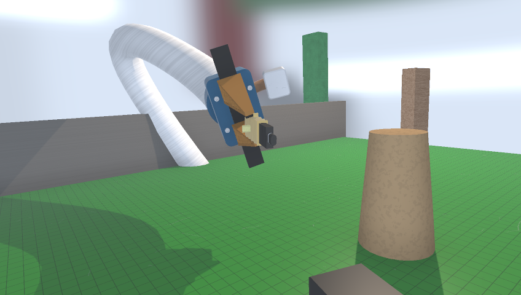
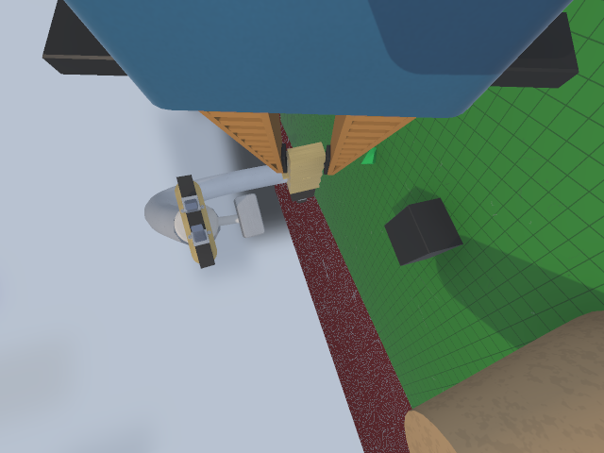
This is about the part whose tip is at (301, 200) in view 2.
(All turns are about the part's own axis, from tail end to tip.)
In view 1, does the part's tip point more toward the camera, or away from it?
toward

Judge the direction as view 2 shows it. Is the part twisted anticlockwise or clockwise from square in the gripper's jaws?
anticlockwise

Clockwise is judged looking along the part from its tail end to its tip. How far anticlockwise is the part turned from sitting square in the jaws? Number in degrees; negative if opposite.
17

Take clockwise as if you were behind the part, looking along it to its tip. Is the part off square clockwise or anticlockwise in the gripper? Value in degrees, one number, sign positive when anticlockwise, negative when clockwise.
17
